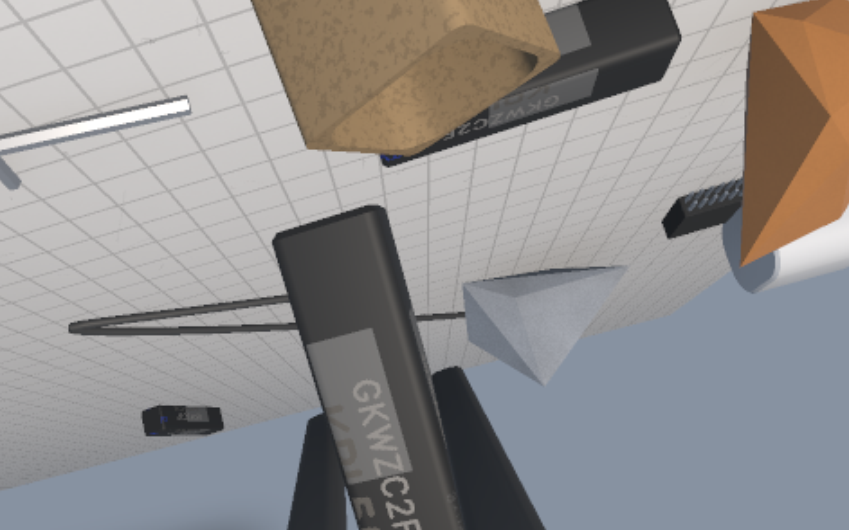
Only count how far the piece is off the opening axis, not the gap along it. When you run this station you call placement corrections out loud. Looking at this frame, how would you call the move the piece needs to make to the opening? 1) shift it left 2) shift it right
2
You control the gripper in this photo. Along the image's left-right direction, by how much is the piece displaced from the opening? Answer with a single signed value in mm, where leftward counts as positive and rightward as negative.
+17.7 mm
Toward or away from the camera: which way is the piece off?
Away from the camera
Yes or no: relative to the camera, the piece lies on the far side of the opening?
Yes
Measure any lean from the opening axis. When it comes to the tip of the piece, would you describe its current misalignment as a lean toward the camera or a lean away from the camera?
Toward
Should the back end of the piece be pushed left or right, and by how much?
Right, 6°
